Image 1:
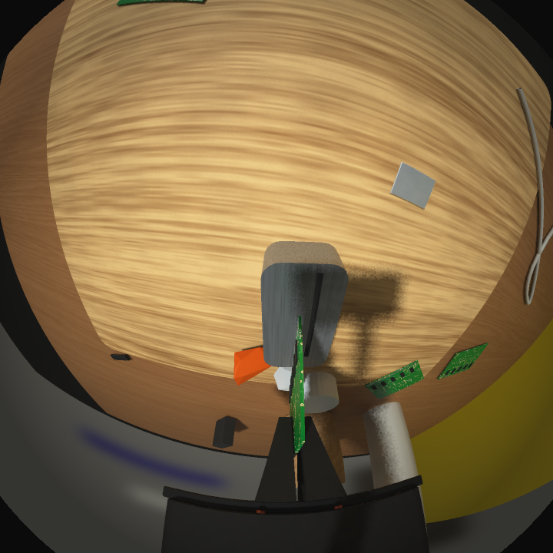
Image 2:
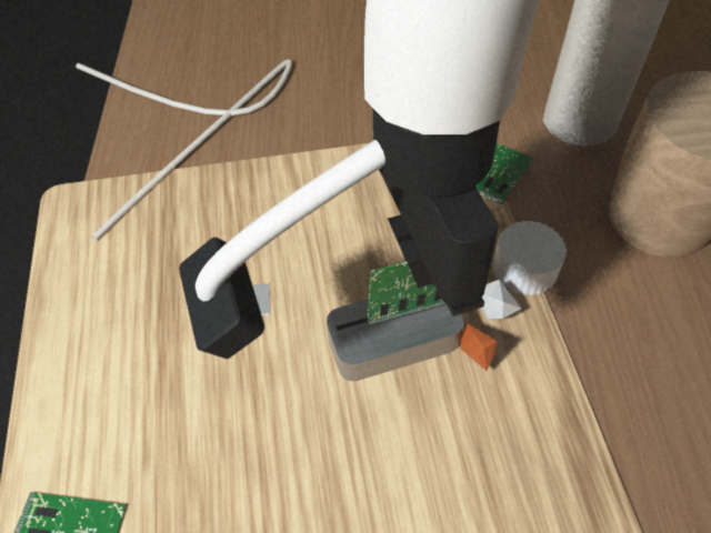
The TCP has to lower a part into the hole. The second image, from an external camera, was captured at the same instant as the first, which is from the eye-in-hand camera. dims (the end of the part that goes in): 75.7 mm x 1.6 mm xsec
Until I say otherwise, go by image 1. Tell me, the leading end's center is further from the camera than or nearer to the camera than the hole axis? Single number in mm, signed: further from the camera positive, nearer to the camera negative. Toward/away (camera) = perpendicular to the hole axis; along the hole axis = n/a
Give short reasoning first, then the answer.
Image 1: leading end at (294, 354), hole at (312, 322)
Image 2: leading end at (415, 310), hole at (385, 314)
Let g be the gap along the axis, d the offset away from image 1's camera, and s the offset to the right in image 1
s ≈ -13.7 mm
In image 1 it looks 20.0 mm out along the axis: 0.72 g + 0.69 d + 0.04 s = 20.0
In image 2 it looks 22.4 mm across the axis (right is positive): 0.86 d - 0.51 s = 22.4
Solving: g = 11.4 mm, d = 17.9 mm
Answer: +17.9
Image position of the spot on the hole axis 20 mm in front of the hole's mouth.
(315, 346)
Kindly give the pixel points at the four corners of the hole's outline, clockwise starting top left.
(317, 272), (323, 273), (308, 356), (303, 356)
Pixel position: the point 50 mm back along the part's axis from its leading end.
(294, 424)
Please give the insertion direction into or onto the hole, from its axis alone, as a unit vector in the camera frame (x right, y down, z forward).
[0.02, -0.57, 0.82]
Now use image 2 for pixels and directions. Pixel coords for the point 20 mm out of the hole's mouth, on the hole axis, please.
(385, 300)
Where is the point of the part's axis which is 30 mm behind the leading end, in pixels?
(419, 289)
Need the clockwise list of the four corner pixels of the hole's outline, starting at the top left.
(335, 326), (431, 298), (433, 302), (337, 330)
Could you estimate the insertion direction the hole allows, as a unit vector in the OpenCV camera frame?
[0.02, 0.58, 0.81]
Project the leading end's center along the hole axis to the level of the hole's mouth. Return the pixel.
(414, 318)
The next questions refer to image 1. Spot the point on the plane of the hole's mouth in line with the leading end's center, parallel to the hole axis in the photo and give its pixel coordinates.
(294, 341)
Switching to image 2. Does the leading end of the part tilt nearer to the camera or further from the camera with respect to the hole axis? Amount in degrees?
Further, 1°
